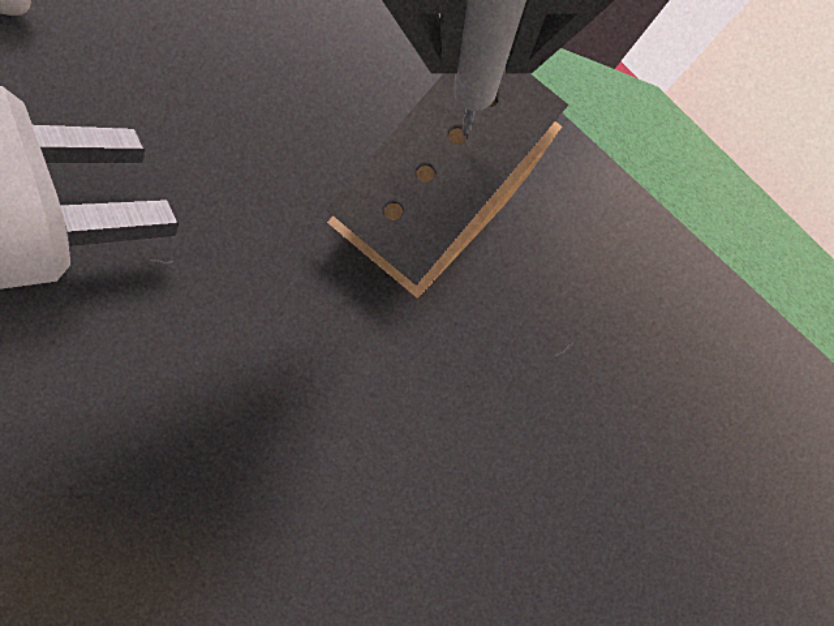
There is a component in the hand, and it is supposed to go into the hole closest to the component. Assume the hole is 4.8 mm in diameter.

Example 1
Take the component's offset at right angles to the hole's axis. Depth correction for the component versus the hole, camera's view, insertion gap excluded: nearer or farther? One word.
farther

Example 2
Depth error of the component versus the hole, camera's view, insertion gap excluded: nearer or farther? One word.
nearer

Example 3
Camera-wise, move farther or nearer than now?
Farther

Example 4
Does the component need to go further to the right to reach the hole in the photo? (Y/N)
N

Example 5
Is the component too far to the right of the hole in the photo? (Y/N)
Y
